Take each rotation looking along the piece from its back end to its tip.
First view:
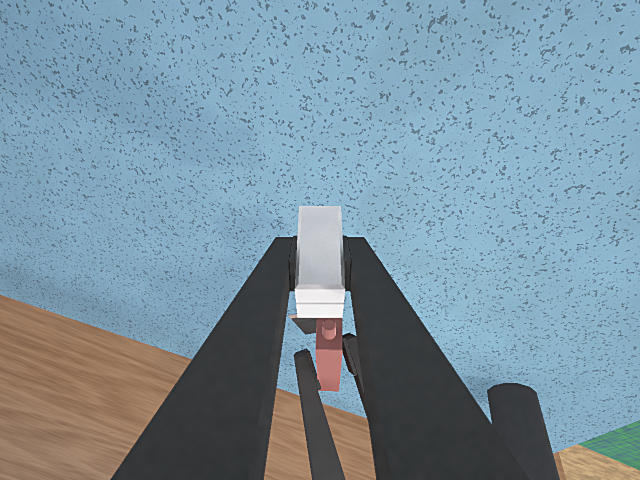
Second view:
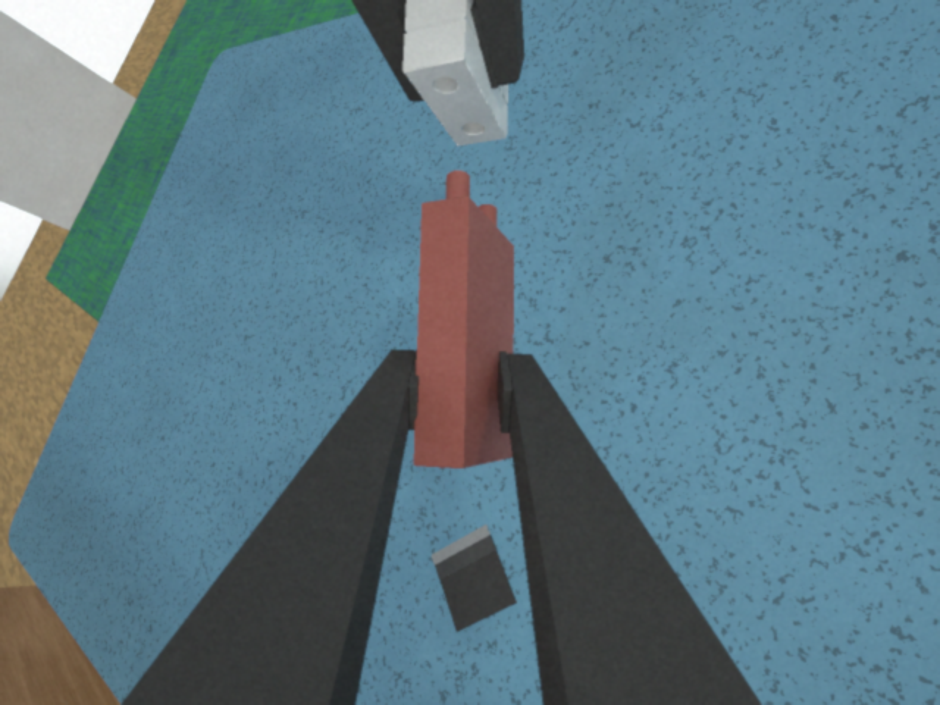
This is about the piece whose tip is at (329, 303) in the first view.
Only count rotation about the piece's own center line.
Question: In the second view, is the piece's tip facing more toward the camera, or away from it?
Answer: away
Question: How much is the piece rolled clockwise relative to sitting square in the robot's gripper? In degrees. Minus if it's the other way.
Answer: -23
